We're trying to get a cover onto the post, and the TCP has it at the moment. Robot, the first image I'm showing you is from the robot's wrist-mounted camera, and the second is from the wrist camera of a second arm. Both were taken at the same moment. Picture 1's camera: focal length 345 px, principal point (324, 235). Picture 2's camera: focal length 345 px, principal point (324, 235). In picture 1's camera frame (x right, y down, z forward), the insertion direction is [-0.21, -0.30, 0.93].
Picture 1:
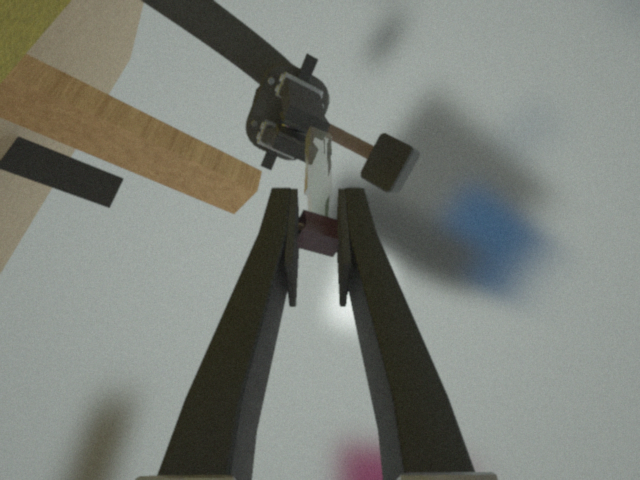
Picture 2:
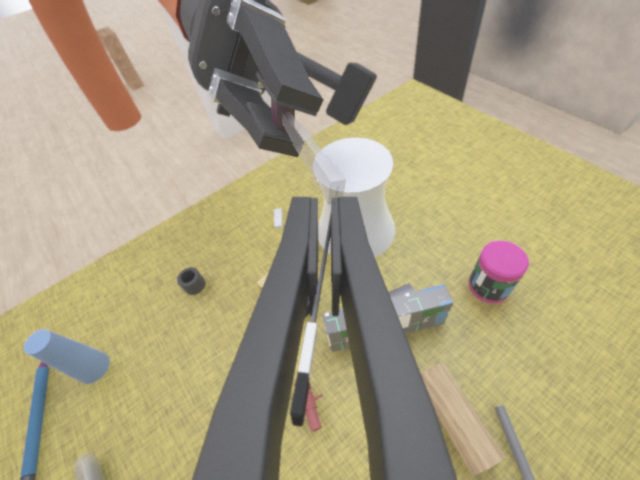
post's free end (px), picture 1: (301, 130)
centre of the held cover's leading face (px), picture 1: (318, 135)
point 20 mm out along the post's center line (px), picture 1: (307, 131)
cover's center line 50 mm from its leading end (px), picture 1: (318, 201)
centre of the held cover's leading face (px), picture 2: (337, 192)
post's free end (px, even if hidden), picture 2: (332, 214)
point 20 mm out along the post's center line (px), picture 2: (337, 184)
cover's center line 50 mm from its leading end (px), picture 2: (294, 130)
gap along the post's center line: 3 mm
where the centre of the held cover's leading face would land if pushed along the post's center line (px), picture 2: (336, 197)
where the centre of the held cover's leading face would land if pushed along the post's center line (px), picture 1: (317, 134)

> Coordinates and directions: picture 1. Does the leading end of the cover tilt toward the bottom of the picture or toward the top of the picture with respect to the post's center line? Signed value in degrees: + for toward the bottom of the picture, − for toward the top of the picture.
-28.0

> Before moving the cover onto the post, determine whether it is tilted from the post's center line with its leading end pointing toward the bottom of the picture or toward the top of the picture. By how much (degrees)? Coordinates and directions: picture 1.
up, 28.0°

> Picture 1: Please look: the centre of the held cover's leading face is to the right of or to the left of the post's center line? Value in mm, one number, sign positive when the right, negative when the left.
+8

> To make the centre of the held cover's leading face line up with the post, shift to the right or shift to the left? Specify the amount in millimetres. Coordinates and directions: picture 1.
left, 8 mm

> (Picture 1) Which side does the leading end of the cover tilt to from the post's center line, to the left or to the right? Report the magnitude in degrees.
right, 10.2°

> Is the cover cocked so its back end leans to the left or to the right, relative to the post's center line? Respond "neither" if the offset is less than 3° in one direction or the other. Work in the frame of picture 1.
left

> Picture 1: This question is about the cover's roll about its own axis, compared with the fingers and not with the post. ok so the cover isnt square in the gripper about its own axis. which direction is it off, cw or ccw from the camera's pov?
cw

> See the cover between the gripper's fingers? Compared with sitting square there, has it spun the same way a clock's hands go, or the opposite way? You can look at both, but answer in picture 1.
It has spun the same way as a clock's hands, by 22.0°.

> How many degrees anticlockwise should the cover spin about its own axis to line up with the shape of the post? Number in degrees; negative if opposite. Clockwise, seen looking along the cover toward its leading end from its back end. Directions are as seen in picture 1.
-5.1

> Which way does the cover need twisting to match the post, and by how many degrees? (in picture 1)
Clockwise, 5.1°

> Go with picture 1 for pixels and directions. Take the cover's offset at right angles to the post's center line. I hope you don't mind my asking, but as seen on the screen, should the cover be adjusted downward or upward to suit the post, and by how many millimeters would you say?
Upward, 2 mm

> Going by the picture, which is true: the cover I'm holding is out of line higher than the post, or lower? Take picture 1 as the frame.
lower

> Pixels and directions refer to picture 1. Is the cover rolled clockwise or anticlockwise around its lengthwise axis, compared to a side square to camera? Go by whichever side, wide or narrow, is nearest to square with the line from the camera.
clockwise

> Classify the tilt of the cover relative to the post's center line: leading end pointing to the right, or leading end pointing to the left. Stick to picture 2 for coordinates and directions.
right

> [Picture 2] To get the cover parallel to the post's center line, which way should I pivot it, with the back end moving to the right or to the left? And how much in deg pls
right, 30.1°
